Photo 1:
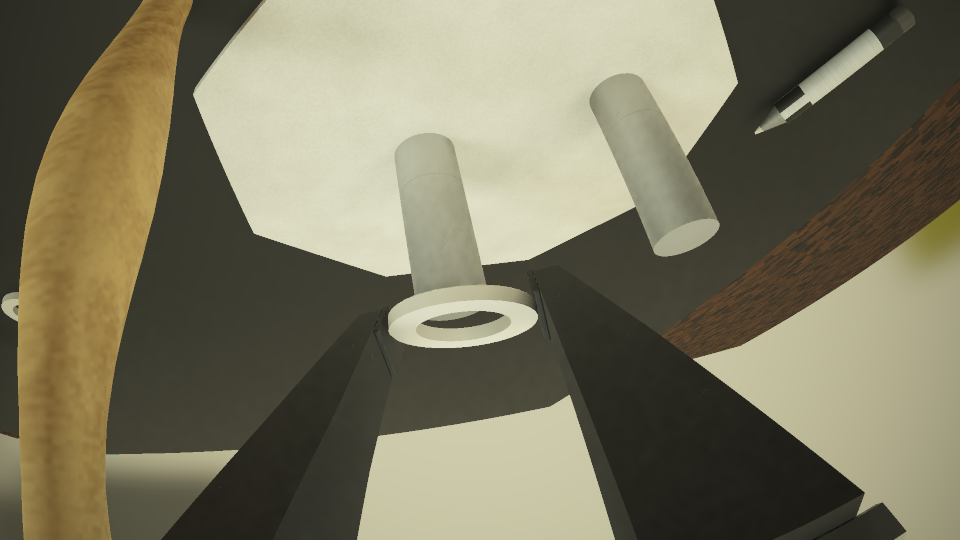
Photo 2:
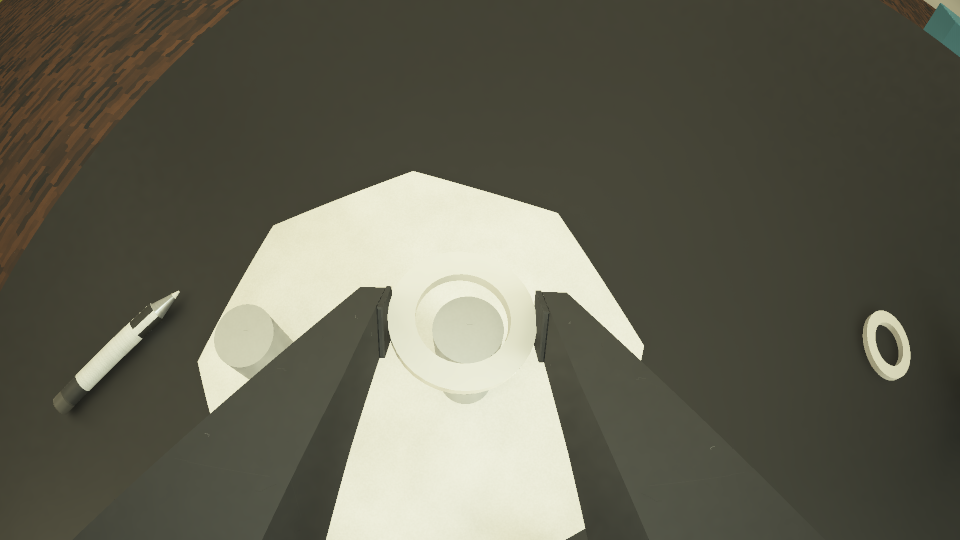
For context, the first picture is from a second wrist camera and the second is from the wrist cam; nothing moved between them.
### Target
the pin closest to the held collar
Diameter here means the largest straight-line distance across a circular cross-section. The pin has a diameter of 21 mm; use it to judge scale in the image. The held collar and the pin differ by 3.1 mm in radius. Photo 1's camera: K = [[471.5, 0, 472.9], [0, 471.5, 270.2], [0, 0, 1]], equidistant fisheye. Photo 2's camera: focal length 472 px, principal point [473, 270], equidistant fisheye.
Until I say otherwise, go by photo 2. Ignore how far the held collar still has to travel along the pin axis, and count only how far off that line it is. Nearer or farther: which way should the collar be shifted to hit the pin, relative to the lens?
Nearer

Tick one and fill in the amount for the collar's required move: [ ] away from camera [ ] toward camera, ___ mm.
Toward camera, 1 mm

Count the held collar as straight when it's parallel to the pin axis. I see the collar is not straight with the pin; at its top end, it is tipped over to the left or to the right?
It is tipped to the right.

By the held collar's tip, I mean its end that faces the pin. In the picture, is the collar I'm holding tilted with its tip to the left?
Yes

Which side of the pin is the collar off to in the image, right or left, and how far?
Left, 2 mm
